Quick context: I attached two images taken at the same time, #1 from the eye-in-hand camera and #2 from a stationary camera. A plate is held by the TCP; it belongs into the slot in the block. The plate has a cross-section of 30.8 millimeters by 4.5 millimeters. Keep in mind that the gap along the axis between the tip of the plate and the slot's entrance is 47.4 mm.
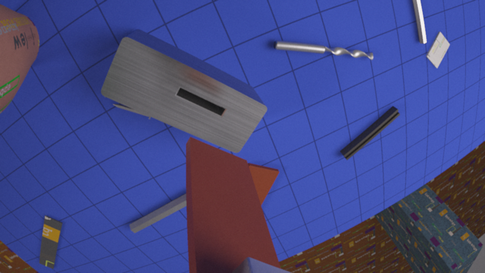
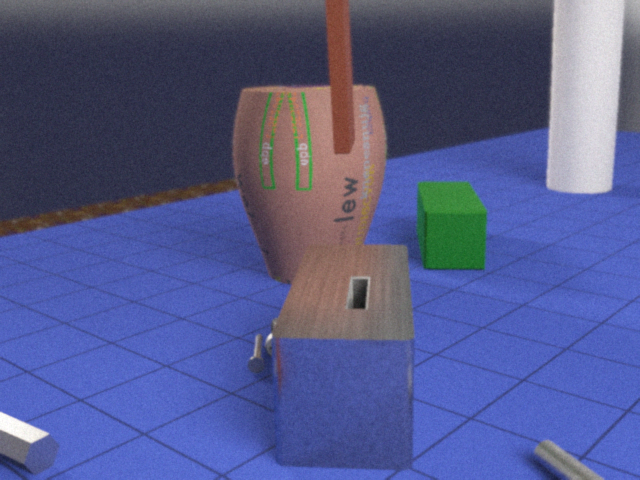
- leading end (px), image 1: (217, 152)
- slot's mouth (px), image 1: (201, 102)
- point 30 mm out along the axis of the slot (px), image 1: (204, 124)
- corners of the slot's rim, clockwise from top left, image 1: (180, 87), (225, 109), (221, 116), (176, 95)
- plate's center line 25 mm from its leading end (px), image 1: (223, 187)
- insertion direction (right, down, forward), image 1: [-0.19, -0.48, 0.85]
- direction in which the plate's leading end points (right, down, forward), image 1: [-0.17, -0.52, 0.84]
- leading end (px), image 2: (345, 146)
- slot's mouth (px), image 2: (358, 291)
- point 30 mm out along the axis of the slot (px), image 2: (358, 199)
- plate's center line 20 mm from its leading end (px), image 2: (341, 77)
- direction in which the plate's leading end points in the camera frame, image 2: [0.06, 0.97, 0.24]
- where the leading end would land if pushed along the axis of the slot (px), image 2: (346, 298)
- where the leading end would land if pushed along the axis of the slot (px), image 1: (208, 111)
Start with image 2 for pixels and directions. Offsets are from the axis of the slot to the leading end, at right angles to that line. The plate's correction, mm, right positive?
3.8 mm
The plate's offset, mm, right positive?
-3.8 mm
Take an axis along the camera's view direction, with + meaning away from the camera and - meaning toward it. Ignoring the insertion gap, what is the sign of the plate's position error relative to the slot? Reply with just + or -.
-
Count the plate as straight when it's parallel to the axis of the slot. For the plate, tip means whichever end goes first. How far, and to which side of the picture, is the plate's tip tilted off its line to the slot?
2° to the right
